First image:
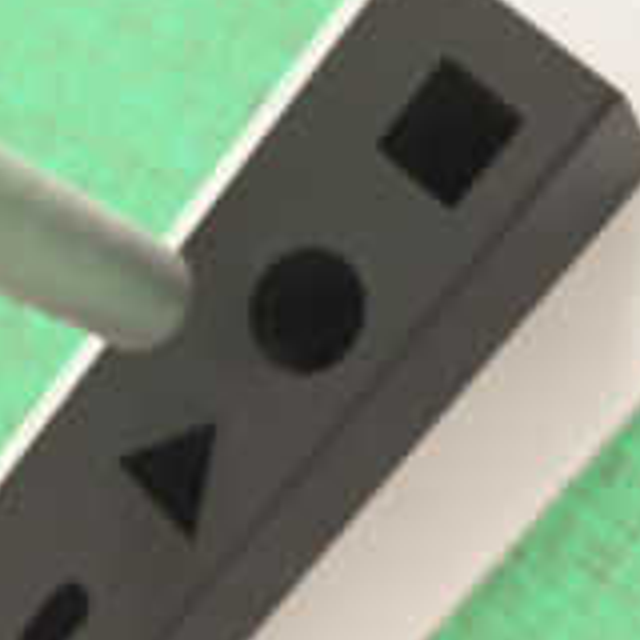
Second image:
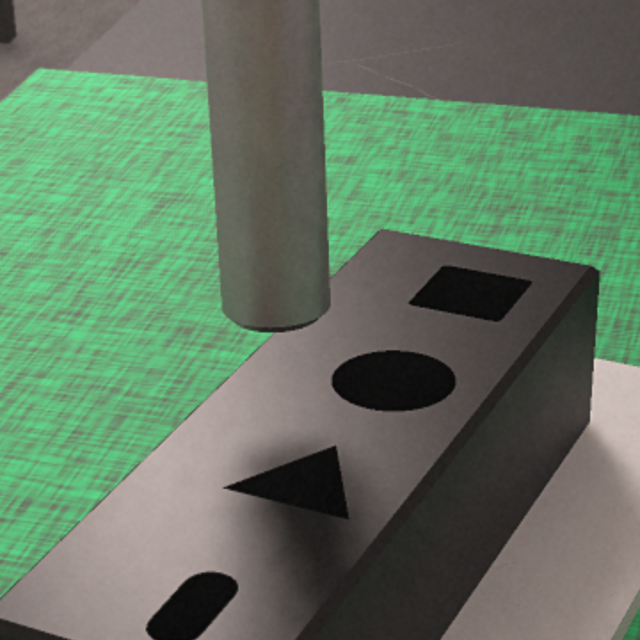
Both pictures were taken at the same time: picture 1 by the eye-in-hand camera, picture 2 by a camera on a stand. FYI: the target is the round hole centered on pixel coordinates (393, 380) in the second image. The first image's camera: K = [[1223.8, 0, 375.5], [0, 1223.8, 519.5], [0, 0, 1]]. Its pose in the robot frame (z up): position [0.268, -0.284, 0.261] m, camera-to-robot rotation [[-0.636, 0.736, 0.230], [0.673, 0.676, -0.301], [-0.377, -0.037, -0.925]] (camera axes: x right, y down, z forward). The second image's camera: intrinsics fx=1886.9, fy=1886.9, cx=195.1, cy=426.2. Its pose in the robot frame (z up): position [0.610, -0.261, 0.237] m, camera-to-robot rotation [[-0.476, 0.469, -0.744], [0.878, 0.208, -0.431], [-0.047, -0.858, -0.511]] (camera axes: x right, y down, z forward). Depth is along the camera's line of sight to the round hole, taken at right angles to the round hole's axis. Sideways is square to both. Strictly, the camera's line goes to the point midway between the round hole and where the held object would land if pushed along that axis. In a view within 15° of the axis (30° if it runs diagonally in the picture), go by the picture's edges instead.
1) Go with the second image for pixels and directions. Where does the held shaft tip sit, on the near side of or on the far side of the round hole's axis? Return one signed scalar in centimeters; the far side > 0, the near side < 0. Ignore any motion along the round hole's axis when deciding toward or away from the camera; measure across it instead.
-0.69
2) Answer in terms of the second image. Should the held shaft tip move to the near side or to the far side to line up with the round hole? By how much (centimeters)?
0.69 cm to the far side
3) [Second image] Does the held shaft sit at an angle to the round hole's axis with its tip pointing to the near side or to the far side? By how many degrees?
4 deg to the near side
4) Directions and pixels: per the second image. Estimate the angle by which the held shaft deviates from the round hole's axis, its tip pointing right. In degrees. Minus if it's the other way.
1
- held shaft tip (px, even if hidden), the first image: (146, 297)
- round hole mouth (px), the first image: (306, 310)
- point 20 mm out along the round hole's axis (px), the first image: (258, 289)
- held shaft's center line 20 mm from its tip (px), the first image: (83, 265)
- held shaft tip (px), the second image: (276, 314)
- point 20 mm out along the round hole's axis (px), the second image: (394, 292)
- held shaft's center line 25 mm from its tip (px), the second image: (270, 193)
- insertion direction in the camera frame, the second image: [0.05, 0.86, 0.51]
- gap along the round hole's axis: 1.89 cm
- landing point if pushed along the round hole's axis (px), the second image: (279, 398)
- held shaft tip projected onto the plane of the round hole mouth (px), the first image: (198, 317)
